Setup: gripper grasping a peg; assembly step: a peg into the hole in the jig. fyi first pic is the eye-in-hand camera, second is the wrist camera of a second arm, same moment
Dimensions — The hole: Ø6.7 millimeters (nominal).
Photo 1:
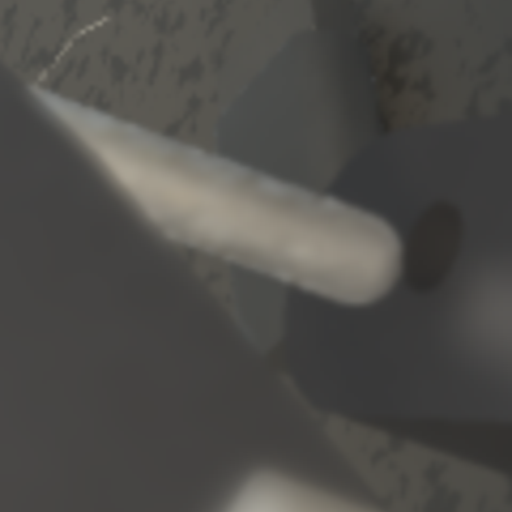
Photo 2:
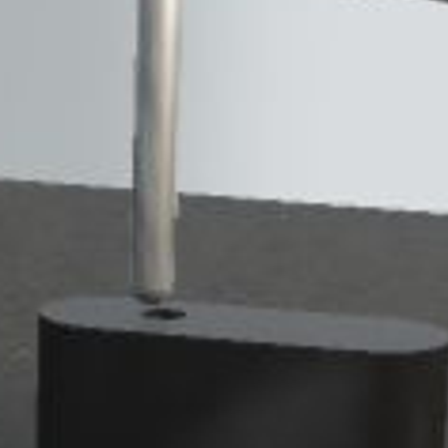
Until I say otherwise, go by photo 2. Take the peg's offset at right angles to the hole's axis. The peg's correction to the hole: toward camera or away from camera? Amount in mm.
Away from camera, 2 mm.
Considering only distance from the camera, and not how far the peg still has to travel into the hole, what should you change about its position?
Move it farther from the camera
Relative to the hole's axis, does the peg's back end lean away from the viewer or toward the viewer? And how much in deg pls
0 degrees
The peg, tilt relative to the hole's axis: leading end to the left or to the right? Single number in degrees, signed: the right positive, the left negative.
0
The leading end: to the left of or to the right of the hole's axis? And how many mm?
2 mm left
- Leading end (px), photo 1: (392, 271)
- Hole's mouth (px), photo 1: (432, 246)
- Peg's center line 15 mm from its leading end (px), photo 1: (206, 201)
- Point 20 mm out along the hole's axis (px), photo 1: (183, 152)
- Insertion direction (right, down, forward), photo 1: [0.90, 0.34, 0.26]
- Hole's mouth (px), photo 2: (163, 314)
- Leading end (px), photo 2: (151, 304)
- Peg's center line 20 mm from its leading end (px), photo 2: (155, 167)
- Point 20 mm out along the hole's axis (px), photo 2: (167, 178)
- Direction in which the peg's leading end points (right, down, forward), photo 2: [-0.02, 0.99, 0.12]
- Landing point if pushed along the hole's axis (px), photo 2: (150, 316)
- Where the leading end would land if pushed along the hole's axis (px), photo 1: (413, 279)
